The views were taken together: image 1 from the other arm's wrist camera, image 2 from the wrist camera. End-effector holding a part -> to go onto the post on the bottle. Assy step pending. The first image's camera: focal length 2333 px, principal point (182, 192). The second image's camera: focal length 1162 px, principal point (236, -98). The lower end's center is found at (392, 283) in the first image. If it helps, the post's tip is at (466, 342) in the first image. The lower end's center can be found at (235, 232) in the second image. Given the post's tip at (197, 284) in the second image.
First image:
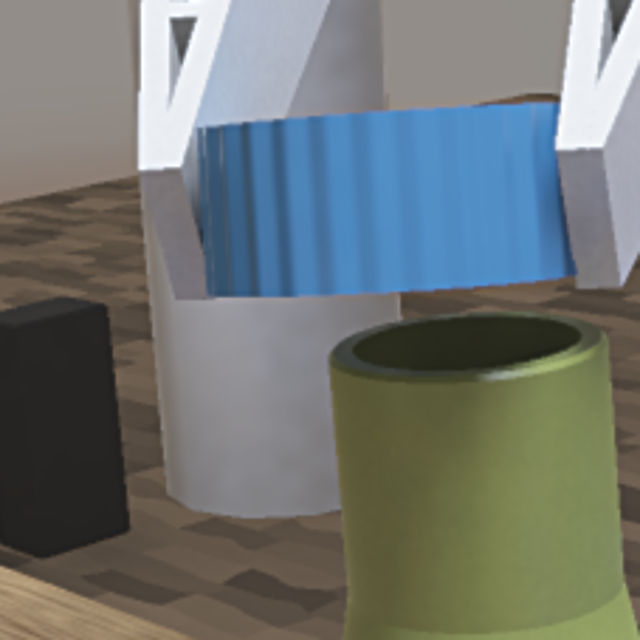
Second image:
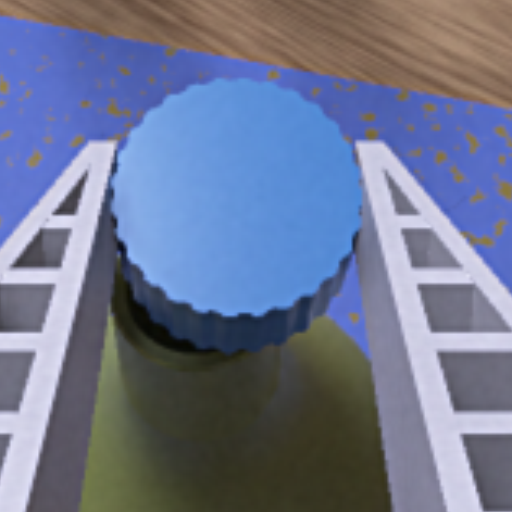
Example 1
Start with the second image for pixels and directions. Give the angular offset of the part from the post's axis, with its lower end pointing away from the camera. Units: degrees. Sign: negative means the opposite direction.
10

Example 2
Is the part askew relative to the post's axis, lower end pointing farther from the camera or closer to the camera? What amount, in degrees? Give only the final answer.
10 degrees farther

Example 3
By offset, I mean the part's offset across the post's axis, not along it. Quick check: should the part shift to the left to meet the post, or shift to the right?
It should shift to the left.

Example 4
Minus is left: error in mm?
4.6 mm

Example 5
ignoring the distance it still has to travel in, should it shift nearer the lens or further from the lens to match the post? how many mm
nearer the lens, 3.4 mm

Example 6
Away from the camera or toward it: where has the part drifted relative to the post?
Away from it

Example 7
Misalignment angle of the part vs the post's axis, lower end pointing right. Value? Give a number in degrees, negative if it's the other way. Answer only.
-1

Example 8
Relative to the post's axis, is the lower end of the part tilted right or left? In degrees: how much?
1 degree left

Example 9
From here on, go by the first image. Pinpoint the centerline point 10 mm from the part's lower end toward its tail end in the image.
(383, 147)

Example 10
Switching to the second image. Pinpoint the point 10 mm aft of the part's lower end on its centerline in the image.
(237, 197)

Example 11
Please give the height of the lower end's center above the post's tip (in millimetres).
5.4

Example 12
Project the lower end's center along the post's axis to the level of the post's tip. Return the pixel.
(235, 256)

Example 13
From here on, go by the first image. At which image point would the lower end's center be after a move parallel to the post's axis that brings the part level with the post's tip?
(398, 355)

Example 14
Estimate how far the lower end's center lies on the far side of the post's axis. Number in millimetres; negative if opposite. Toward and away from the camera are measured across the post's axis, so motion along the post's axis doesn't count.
-2.6

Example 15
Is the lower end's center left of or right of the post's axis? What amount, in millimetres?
5.1 mm left

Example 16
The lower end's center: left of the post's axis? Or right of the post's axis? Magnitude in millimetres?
5.1 mm left

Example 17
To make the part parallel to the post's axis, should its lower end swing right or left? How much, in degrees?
1 degree right

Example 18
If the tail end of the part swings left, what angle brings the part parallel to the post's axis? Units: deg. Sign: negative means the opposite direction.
1
